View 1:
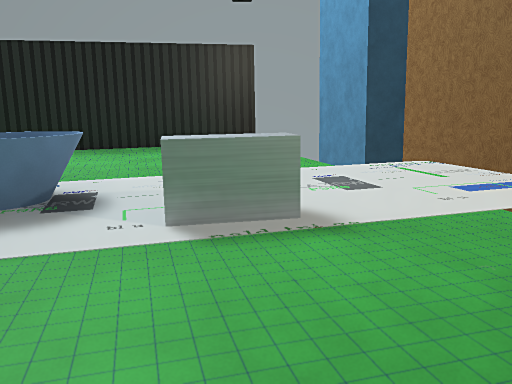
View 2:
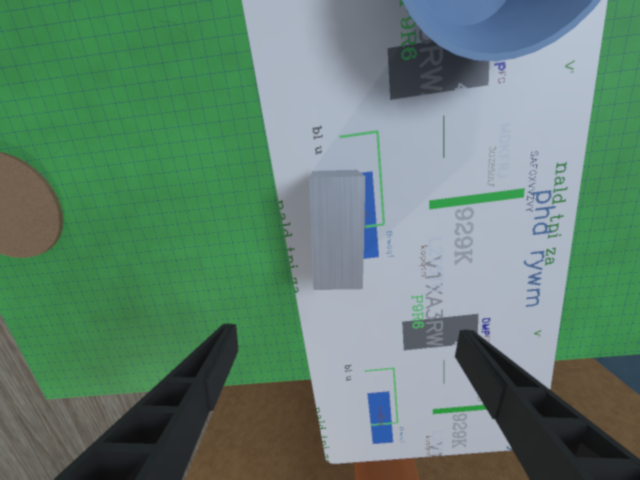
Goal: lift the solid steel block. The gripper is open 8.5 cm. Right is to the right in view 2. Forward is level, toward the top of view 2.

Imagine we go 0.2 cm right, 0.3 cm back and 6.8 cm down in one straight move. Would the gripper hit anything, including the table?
No.
